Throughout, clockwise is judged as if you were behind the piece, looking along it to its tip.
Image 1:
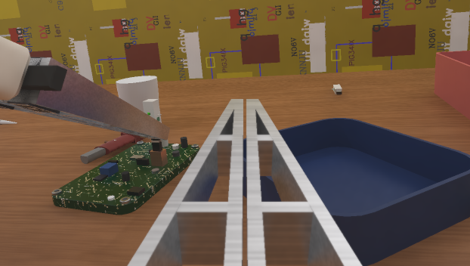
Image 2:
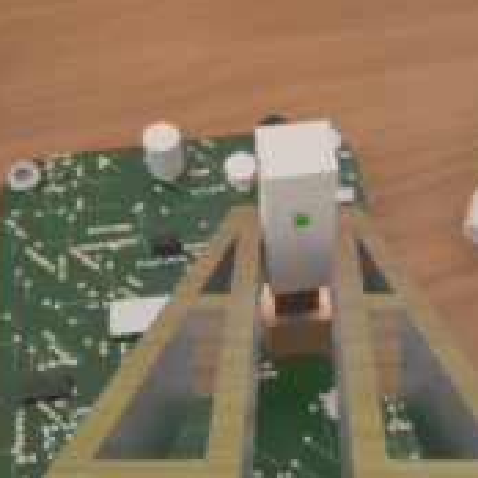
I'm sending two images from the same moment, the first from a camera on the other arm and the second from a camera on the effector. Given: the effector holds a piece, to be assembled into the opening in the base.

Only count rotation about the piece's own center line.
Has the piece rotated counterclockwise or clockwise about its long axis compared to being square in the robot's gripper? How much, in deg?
counterclockwise, 8°

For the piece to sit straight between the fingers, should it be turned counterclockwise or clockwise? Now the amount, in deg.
clockwise, 8°
